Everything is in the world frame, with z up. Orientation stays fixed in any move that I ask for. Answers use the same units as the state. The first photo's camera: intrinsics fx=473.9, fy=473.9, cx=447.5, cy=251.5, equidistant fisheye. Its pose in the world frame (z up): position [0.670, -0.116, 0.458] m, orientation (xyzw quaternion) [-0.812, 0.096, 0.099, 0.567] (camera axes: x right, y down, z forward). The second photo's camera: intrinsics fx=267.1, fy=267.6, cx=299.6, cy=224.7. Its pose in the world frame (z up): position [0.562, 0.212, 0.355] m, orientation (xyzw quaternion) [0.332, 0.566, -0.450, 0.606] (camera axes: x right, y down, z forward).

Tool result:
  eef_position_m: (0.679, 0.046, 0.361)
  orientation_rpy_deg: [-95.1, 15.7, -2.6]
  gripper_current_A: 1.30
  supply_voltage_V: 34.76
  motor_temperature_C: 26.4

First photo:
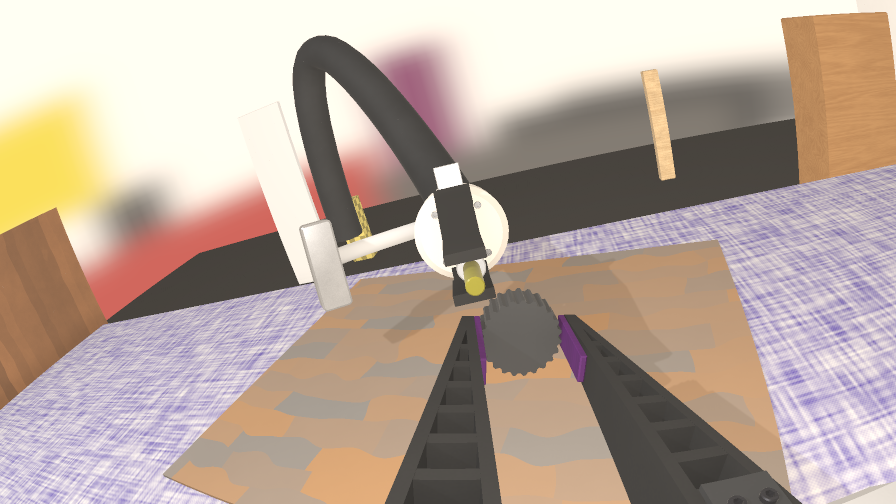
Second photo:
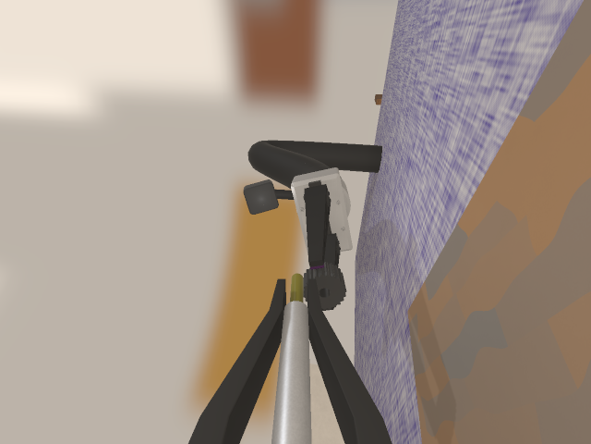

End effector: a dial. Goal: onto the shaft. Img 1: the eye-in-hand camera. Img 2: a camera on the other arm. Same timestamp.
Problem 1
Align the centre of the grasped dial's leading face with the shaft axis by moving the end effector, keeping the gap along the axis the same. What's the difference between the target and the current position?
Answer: (-0.012, 0.003, 0.020)
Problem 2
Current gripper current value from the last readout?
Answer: 1.30 A
